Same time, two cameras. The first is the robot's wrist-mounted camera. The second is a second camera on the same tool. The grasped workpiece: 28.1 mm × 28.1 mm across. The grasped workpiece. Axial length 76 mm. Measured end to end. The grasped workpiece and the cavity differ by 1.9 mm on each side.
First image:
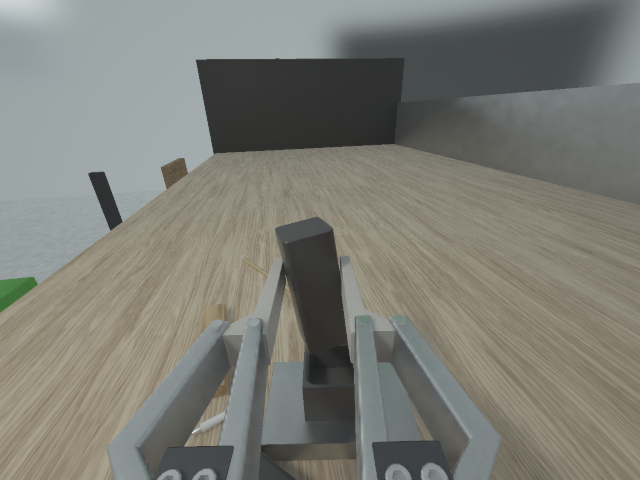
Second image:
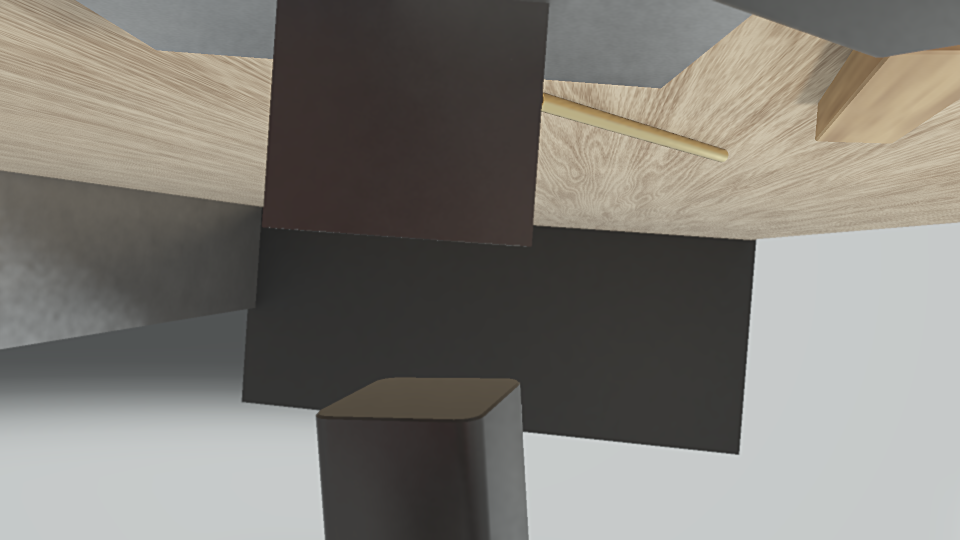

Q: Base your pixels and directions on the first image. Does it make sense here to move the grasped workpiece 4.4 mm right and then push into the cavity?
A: No. Swing the grasped workpiece's back end 8 degrees right and 2 degrees toward the camera, pivoting on its tip. Turn it 18 degrees clockwise, as seen from its back end. Then make that move, and guide it straight in.
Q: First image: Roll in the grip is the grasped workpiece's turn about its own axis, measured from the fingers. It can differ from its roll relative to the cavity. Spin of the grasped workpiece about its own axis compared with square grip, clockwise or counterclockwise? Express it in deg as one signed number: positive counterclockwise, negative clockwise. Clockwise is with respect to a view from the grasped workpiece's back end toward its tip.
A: 18
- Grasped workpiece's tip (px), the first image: (323, 334)
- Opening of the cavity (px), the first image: (331, 361)
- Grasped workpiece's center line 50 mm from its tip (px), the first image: (310, 269)
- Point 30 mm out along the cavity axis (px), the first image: (330, 329)
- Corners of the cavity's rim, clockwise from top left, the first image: (309, 344), (351, 343), (356, 381), (307, 382)
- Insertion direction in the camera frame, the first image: [0.03, 0.90, 0.43]
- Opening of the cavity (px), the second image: (407, 237)
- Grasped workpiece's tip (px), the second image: (422, 395)
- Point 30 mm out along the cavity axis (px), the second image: (395, 414)
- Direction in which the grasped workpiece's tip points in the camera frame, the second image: [-0.06, -1.00, -0.06]
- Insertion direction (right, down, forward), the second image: [0.07, -1.00, -0.02]
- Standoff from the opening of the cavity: 26.3 mm
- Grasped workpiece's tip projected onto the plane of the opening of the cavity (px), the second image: (434, 239)
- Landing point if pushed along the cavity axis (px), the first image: (324, 362)
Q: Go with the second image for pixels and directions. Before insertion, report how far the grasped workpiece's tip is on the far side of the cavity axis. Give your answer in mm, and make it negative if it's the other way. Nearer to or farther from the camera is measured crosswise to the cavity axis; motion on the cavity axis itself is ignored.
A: -0.9
